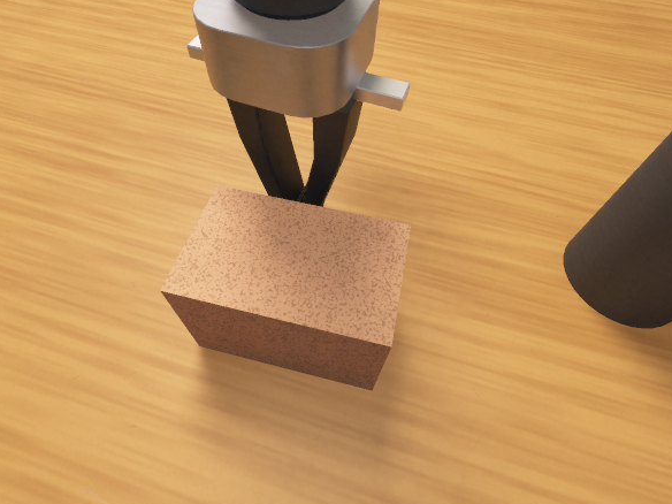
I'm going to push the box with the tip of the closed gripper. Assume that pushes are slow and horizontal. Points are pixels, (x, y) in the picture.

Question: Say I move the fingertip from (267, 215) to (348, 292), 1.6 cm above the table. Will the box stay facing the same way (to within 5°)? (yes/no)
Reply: no
